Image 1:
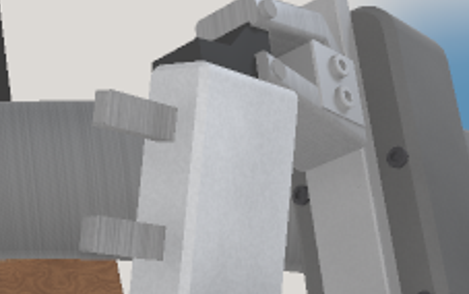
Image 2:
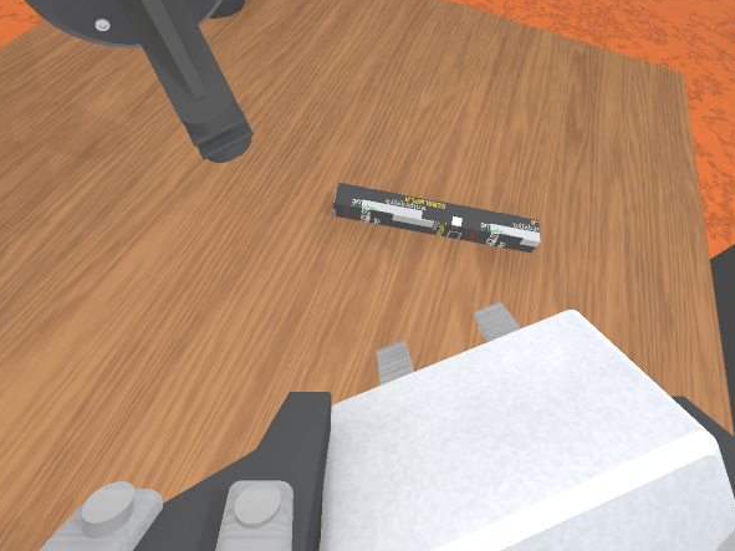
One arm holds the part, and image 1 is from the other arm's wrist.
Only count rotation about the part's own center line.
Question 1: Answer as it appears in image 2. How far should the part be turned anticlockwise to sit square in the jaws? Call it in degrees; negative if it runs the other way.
-20
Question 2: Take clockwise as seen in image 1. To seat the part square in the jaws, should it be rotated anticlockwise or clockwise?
Anticlockwise
